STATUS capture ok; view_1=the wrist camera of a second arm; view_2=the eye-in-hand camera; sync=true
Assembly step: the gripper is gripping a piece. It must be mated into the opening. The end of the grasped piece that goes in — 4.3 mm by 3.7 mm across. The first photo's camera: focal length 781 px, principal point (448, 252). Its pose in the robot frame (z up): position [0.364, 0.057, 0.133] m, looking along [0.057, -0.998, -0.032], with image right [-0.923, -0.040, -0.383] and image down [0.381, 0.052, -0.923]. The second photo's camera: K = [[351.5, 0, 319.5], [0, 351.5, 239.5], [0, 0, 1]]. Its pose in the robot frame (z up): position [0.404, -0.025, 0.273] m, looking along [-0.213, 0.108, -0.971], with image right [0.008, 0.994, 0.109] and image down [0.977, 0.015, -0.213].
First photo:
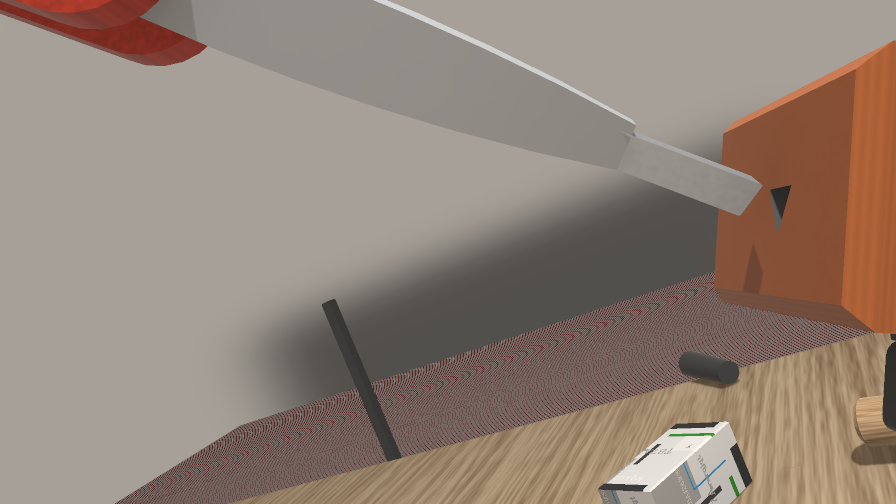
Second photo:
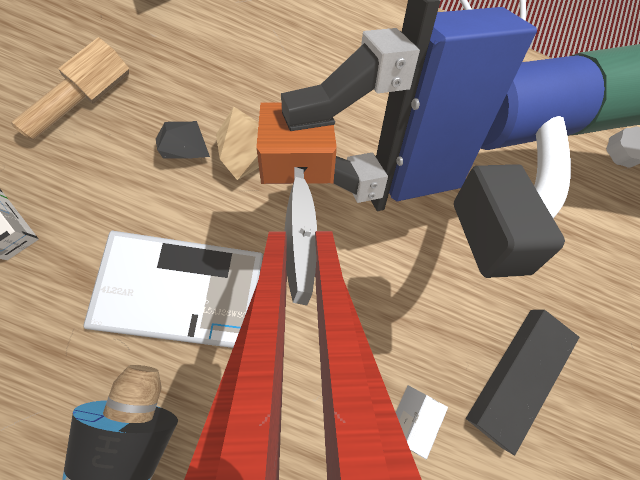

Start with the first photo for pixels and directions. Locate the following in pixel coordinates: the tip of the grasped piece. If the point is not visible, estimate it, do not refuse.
(751, 192)
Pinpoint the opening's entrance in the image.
(779, 203)
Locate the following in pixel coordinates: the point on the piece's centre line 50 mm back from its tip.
(262, 7)
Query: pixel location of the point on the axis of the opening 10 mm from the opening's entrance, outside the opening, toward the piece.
(669, 196)
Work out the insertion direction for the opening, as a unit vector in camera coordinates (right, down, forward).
[1.00, 0.06, -0.04]
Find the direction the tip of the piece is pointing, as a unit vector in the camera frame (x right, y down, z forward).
[0.93, 0.36, -0.03]
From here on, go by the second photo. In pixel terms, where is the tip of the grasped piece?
(298, 170)
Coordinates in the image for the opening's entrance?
(302, 169)
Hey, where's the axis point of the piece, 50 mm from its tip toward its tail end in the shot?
(300, 230)
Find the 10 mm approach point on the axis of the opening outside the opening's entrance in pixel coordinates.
(303, 184)
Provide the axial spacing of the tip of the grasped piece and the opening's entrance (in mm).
1.8 mm
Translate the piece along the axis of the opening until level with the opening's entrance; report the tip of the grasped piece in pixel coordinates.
(298, 167)
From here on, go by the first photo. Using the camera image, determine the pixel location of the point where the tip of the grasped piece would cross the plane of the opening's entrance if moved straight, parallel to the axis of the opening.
(771, 193)
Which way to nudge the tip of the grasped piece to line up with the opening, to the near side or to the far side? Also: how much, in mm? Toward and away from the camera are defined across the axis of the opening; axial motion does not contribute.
near side, 2.1 mm
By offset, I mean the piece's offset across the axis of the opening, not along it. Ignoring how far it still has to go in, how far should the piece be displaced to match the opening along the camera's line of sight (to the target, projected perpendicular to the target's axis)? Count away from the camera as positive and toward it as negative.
-2.1 mm
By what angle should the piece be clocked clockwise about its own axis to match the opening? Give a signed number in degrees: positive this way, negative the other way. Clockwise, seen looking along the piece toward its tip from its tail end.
-18
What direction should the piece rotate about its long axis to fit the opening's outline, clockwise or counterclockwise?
counterclockwise
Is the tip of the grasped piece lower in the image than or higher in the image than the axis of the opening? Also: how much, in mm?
higher, 0.8 mm
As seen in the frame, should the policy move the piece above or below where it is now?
Below
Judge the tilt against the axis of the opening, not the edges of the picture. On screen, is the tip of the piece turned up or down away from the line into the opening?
down
